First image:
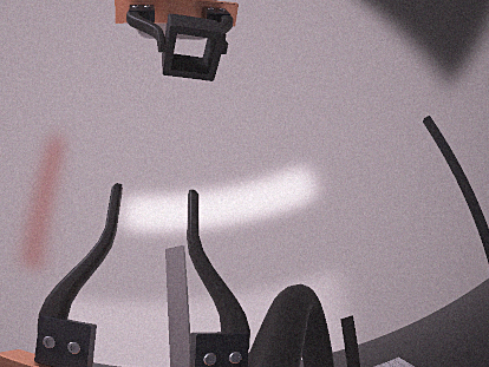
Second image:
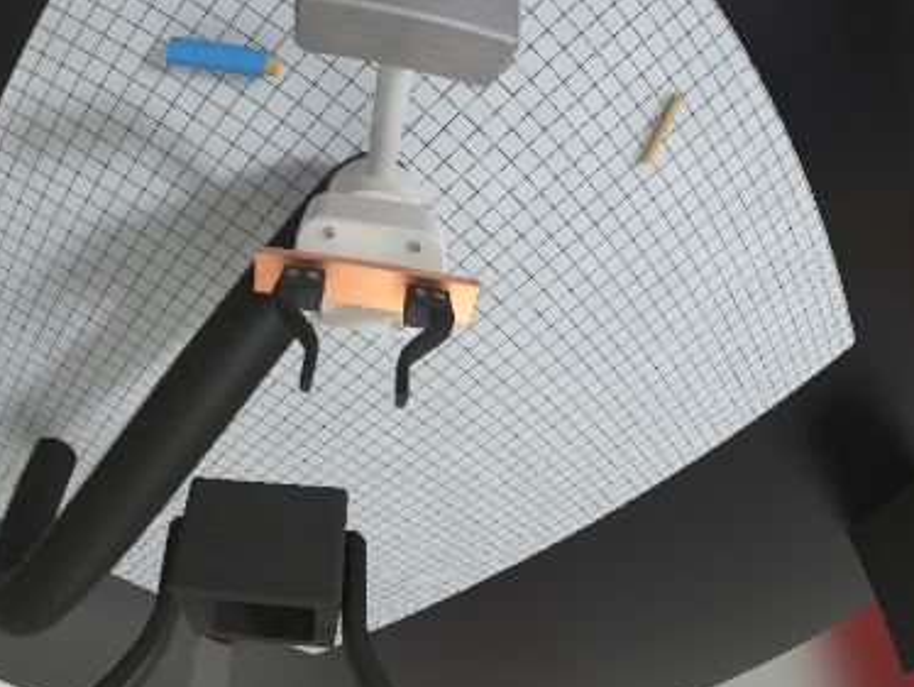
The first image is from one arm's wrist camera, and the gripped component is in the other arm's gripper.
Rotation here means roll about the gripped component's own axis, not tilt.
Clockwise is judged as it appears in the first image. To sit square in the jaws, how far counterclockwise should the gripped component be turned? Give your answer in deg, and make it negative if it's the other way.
5.7
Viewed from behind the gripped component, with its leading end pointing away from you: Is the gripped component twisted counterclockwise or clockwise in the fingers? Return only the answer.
counterclockwise
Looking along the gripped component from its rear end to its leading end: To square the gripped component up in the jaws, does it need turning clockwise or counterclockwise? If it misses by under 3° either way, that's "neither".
clockwise
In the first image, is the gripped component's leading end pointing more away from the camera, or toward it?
toward
